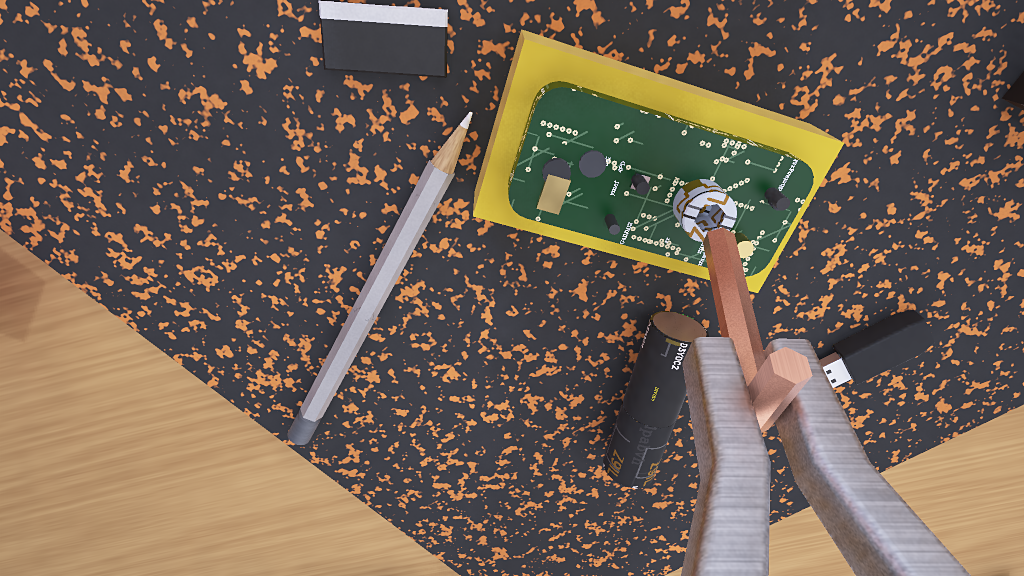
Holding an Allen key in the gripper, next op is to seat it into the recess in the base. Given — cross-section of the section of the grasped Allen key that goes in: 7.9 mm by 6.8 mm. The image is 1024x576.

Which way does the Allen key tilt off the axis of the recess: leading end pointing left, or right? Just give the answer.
right

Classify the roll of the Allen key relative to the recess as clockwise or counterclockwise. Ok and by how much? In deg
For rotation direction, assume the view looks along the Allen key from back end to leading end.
counterclockwise, 14°

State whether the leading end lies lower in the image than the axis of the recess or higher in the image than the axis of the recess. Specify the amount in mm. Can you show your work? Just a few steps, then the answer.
Leading end at (718, 237), recess at (710, 218)
Gap along the axis ≈ 8.9 mm
Pushed straight in, it lands at (707, 223)
Its miss has a component of 5.1 px down in the image
Scale that way ≈ 3.52 px/mm
Offset = 5.1 / 3.52 = 1.4 mm
Answer: lower, 1.4 mm

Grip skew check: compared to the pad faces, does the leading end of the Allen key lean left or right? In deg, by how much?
right, 4°

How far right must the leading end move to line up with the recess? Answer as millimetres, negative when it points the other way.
+0.5

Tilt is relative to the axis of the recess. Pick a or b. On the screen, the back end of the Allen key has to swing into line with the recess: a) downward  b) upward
b

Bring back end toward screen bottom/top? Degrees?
Toward screen top, 21°
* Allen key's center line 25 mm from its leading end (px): (735, 315)
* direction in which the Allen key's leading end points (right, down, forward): [0.06, -0.77, 0.64]
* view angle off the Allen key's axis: 47°
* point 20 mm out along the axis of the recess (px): (736, 251)
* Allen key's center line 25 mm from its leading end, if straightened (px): (755, 285)
